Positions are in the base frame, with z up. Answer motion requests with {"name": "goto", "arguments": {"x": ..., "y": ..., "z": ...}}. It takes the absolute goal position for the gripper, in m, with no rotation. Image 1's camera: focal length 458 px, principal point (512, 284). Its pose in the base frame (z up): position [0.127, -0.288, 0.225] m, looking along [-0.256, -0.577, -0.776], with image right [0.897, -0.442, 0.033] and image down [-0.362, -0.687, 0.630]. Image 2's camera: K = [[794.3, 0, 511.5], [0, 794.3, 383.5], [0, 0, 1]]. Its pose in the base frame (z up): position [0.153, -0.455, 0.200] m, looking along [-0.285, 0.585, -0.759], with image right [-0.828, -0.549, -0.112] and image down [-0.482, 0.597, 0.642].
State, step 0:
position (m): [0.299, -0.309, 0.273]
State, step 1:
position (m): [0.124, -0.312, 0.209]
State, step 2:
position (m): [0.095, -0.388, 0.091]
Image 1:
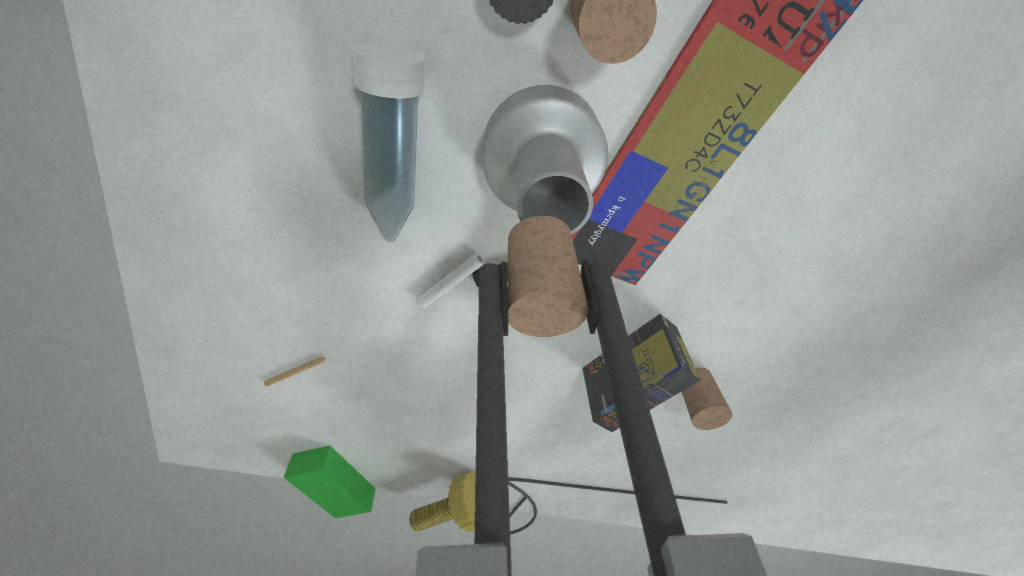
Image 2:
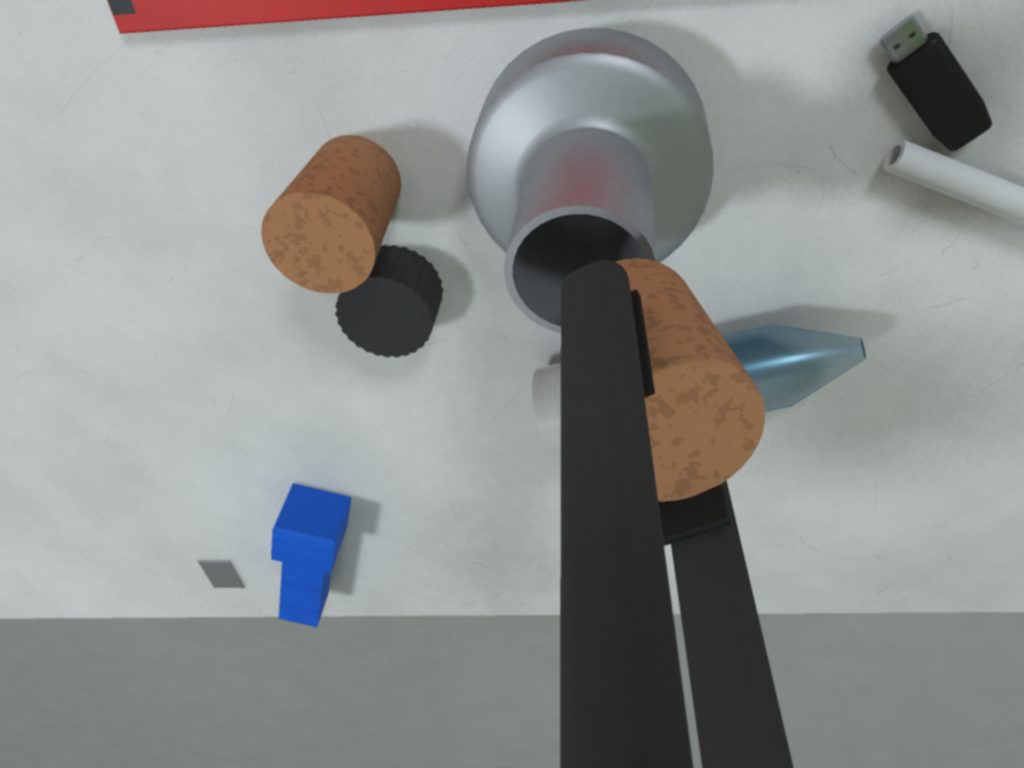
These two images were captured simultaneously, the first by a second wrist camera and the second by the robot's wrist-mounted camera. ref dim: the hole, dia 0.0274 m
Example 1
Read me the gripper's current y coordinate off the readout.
-0.388

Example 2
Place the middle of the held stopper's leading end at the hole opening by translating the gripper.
{"name": "goto", "arguments": {"x": 0.105, "y": -0.384, "z": 0.080}}

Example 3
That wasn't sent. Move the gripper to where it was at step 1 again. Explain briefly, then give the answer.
Now at [0.095, -0.388, 0.091]
Move by [0.029, 0.076, 0.118]
x: 0.095 + 0.029 = 0.124
y: -0.388 + 0.076 = -0.312
z: 0.091 + 0.118 = 0.209
So: {"name": "goto", "arguments": {"x": 0.124, "y": -0.312, "z": 0.209}}
